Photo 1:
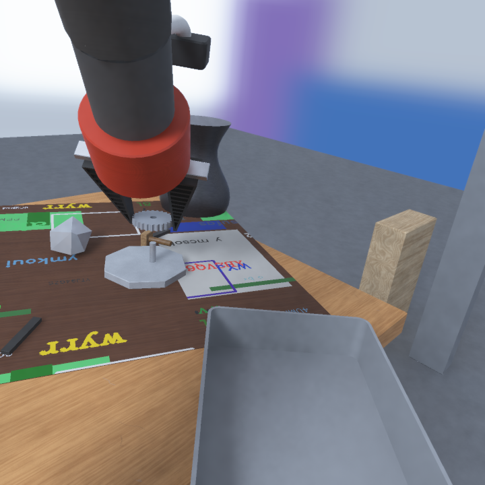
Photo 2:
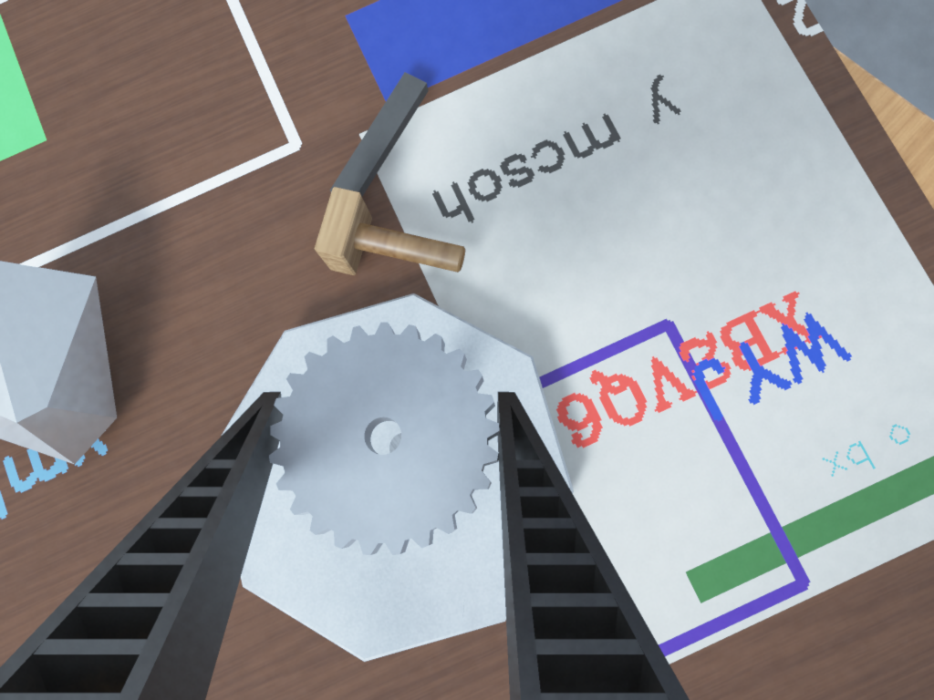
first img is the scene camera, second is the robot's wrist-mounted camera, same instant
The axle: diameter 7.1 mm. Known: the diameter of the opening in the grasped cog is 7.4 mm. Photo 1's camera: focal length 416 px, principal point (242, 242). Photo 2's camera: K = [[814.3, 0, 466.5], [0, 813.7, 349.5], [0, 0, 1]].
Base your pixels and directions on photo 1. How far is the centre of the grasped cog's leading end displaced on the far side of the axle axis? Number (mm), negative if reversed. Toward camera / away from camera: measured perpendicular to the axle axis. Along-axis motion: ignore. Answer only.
0.0

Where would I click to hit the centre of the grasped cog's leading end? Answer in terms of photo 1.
(153, 223)

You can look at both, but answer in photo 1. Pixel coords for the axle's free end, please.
(152, 242)

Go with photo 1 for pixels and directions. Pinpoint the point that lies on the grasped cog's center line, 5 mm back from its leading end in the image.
(153, 219)

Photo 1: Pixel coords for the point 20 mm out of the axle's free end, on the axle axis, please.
(153, 226)

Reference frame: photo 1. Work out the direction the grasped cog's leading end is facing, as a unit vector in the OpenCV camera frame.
[-0.10, 0.91, 0.41]

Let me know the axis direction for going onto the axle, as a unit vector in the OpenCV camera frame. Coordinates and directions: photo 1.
[-0.10, 0.91, 0.41]

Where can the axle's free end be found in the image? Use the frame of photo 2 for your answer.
(404, 447)

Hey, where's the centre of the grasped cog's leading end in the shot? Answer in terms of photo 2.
(388, 438)

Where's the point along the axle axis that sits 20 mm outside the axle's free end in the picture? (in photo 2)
(391, 440)

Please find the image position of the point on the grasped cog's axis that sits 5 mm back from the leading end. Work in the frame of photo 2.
(384, 436)

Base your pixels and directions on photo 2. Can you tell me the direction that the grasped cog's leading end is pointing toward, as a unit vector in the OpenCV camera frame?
[0.06, 0.19, 0.98]

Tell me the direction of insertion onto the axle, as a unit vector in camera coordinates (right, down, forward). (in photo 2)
[0.06, 0.19, 0.98]

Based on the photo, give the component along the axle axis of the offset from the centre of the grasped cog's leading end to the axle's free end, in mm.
23.8 mm

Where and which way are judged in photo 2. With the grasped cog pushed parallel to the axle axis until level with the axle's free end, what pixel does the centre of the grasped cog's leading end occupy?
(404, 447)

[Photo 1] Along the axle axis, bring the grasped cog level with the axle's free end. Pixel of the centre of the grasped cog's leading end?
(152, 242)
